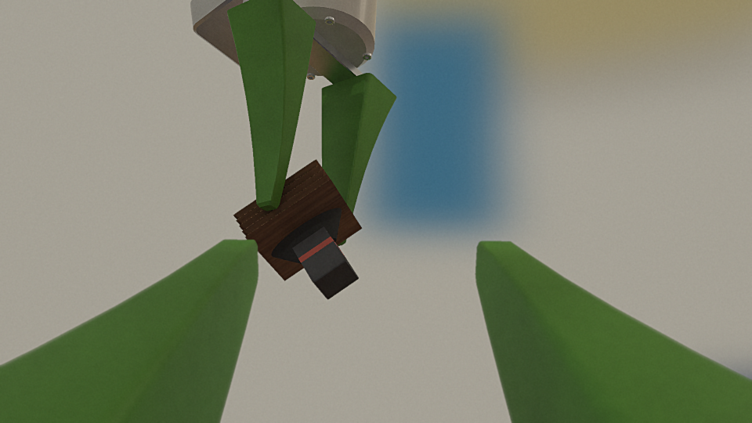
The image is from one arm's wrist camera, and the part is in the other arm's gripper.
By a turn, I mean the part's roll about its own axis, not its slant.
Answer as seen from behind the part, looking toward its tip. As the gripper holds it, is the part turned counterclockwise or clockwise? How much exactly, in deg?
16° counterclockwise
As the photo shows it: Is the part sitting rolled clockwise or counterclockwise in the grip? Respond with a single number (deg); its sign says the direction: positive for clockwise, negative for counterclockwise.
+16
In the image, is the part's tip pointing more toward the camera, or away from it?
Toward
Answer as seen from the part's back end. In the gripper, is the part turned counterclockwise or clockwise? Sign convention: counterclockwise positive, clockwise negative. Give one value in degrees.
+16
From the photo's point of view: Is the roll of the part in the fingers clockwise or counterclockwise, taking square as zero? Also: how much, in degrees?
16° clockwise
